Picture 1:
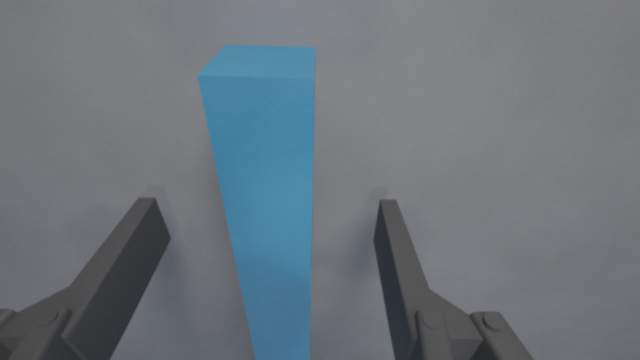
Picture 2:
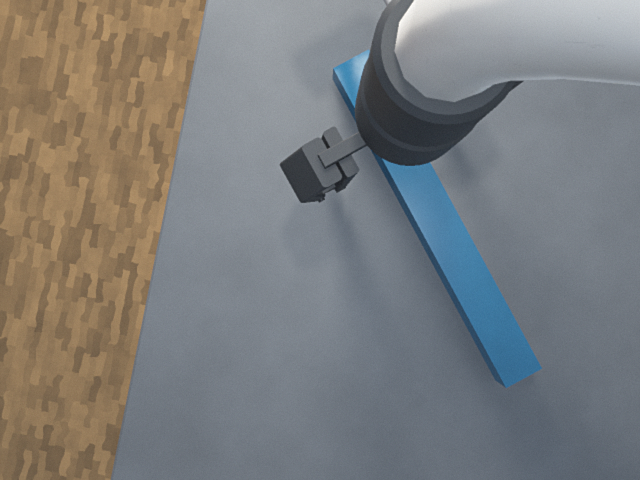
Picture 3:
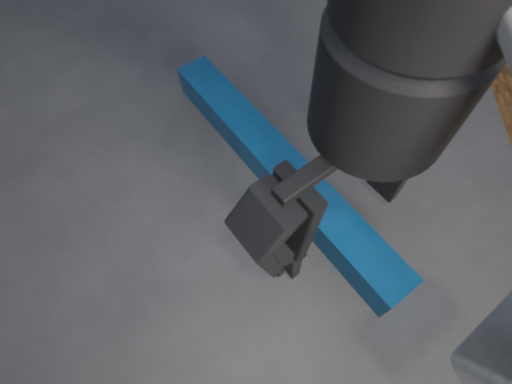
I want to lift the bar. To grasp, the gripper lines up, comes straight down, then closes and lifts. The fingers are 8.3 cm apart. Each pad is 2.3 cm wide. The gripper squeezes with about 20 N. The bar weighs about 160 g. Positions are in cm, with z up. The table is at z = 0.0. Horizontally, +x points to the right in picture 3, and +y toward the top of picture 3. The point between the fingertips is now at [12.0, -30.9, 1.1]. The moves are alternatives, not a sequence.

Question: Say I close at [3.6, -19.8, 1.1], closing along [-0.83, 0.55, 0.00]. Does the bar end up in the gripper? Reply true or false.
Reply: false

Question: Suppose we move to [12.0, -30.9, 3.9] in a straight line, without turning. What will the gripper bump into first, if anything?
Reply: Nothing

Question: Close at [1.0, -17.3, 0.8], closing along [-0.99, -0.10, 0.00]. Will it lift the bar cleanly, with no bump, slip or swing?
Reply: No.

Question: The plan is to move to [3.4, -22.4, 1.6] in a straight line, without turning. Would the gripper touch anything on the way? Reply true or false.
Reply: false

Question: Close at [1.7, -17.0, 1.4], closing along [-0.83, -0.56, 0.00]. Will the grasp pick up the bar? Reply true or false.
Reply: true

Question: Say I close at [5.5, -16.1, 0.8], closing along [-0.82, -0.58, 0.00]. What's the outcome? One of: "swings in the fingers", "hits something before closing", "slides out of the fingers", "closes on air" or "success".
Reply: hits something before closing

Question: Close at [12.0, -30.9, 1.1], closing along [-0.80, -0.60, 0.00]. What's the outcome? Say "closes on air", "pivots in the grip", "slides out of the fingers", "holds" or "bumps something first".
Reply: holds
